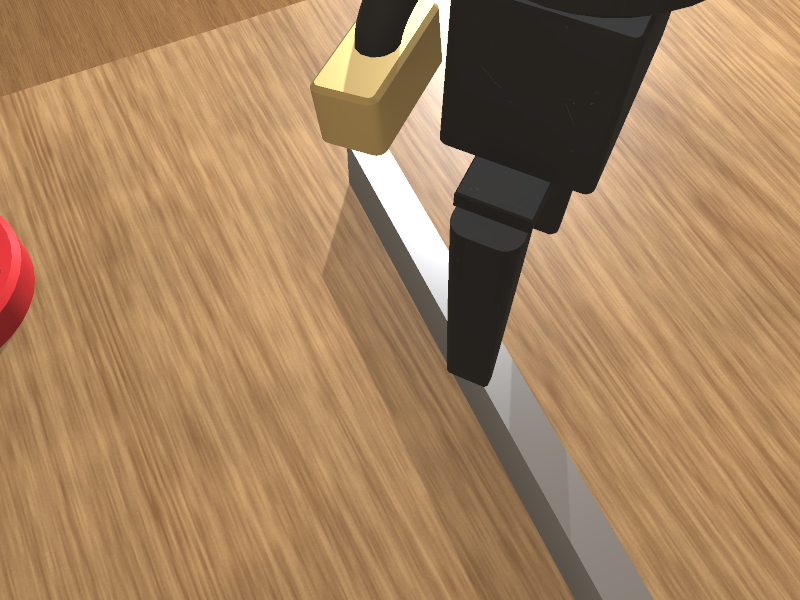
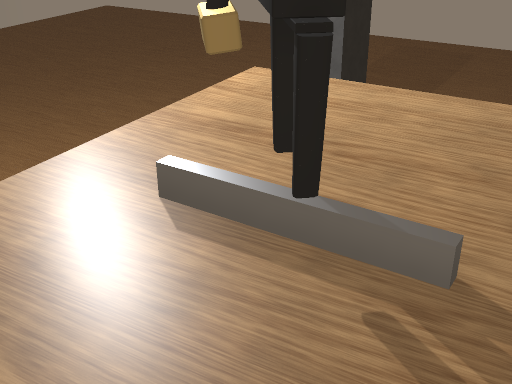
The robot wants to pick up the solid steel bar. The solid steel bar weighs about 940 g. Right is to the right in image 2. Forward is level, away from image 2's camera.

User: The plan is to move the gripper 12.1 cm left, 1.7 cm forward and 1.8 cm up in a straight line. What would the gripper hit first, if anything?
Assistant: Nothing
